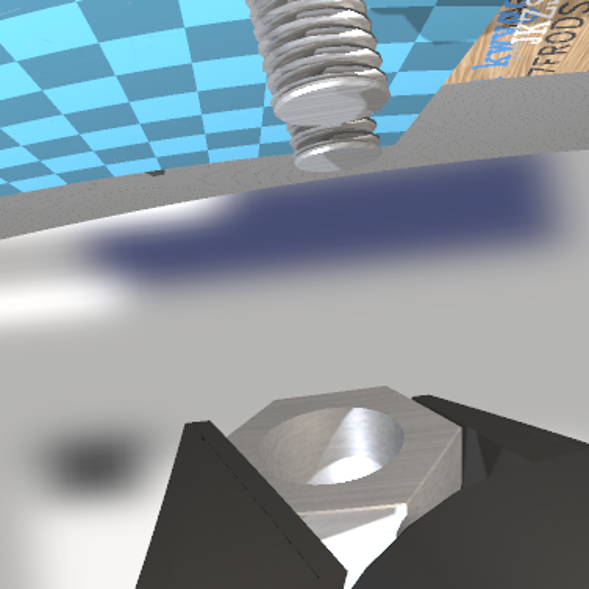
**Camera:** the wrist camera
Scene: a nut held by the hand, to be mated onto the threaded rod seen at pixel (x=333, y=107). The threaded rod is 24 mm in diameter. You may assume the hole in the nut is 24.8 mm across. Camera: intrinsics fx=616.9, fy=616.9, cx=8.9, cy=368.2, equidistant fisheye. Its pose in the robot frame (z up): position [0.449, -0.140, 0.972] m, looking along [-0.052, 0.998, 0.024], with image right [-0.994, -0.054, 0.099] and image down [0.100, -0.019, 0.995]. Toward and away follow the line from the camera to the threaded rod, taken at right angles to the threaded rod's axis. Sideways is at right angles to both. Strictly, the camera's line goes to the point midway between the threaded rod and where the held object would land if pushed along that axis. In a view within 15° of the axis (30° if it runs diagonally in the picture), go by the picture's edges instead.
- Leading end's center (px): (329, 442)
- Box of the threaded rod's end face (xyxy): [277, 85, 387, 126]
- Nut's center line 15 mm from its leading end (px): (336, 518)
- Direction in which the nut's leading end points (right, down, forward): [-0.31, -0.92, -0.26]
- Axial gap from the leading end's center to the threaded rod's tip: 58 mm
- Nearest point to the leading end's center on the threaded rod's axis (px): (373, 425)
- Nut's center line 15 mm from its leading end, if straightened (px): (330, 531)
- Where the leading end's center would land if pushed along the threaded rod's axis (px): (284, 86)

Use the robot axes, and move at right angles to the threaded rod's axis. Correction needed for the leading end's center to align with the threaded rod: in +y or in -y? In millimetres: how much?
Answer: +y, 7 mm

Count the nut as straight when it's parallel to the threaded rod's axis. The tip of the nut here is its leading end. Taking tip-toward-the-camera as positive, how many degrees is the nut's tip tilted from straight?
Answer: 18 degrees

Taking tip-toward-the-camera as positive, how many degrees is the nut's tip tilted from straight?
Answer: 18 degrees

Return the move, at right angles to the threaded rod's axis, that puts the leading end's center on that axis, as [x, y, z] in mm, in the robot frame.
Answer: [-14.7, 7.4, 0.0]

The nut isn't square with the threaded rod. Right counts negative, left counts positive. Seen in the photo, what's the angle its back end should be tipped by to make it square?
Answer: 3°

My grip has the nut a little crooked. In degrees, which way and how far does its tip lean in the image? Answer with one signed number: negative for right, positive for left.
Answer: 3°

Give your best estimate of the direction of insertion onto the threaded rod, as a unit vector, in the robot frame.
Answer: [0.00, 0.00, -1.00]

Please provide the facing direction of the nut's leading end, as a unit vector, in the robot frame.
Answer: [0.23, -0.23, -0.95]

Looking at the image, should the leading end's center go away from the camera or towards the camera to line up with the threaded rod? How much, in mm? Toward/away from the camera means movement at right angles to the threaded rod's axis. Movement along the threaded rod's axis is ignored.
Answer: Away, 14 mm

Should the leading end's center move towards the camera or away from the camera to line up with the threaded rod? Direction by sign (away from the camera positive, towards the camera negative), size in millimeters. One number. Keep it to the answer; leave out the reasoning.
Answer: 14
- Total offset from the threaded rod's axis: 16 mm
